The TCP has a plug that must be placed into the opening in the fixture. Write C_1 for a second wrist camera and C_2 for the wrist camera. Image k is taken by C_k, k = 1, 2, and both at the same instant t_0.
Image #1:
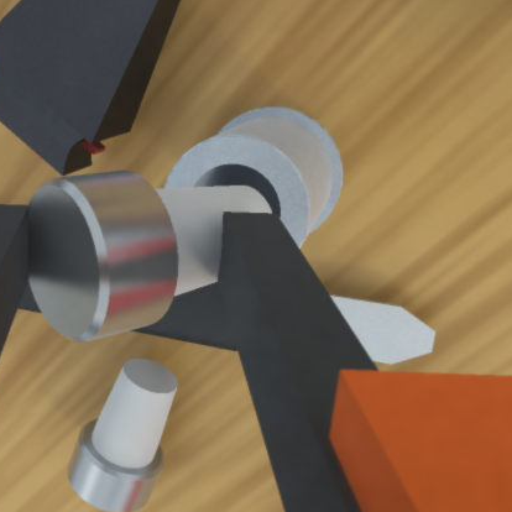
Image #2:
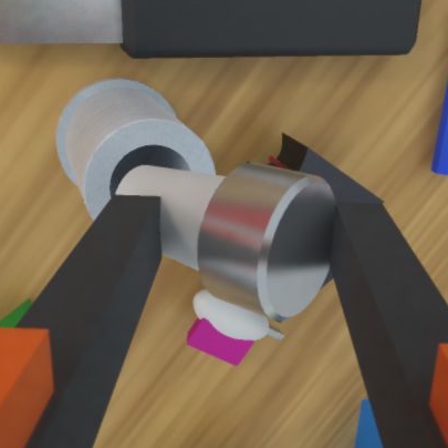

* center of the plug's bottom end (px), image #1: [244, 227]
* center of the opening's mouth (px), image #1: [232, 210]
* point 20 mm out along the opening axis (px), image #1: [204, 236]
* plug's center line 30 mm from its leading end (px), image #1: [100, 254]
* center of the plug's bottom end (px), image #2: [141, 202]
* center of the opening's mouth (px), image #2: [152, 186]
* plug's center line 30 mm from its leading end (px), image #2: [267, 239]
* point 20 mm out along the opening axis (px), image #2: [175, 219]
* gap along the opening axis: 10.2 mm
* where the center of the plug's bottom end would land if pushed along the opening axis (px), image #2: [131, 186]
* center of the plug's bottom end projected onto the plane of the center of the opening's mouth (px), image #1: [256, 215]
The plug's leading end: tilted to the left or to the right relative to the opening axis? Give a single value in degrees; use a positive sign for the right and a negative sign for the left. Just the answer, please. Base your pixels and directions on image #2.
-34
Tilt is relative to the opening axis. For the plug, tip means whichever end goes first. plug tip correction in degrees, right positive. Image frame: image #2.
34
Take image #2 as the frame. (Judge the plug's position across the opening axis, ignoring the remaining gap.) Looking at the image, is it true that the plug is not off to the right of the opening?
Yes
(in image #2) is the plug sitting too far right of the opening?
no
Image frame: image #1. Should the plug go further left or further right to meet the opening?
left
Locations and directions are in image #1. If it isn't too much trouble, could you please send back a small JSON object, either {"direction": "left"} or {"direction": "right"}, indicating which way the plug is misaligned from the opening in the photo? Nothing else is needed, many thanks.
{"direction": "right"}
